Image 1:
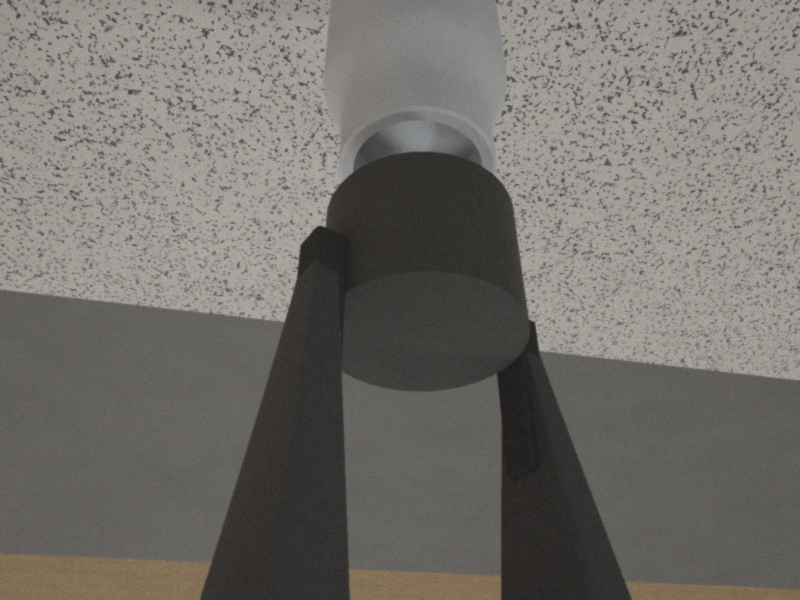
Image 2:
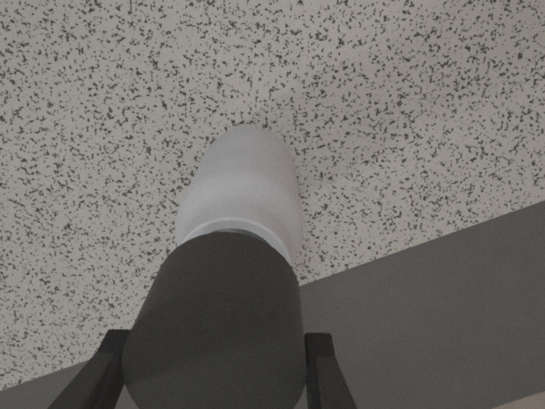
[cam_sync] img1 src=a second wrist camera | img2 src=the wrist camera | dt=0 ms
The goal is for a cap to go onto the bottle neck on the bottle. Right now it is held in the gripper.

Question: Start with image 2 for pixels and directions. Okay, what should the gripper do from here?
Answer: It's lined up and straight, so slide it straight on.
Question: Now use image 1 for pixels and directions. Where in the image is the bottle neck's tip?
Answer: (417, 172)
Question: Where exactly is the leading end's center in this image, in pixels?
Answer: (419, 221)
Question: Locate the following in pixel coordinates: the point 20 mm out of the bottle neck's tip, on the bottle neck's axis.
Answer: (419, 239)
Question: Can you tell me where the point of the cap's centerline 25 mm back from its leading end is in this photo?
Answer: (423, 318)
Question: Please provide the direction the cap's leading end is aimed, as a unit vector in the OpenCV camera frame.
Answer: [-0.01, -0.80, 0.60]
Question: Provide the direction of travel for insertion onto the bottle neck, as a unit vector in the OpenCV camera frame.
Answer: [-0.01, -0.80, 0.60]
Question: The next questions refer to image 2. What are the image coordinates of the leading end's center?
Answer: (227, 298)
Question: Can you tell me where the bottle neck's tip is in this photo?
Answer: (232, 272)
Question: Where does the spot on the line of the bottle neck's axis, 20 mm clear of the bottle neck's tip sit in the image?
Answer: (226, 310)
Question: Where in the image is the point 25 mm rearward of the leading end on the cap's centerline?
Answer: (216, 358)
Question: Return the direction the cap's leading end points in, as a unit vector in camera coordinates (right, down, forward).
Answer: [0.00, -0.36, 0.93]
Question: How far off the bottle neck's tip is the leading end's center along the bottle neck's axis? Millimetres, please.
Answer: 15 mm
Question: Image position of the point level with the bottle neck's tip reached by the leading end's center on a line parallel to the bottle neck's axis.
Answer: (231, 271)
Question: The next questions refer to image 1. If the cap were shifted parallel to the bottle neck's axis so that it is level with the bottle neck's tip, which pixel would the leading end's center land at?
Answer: (418, 173)
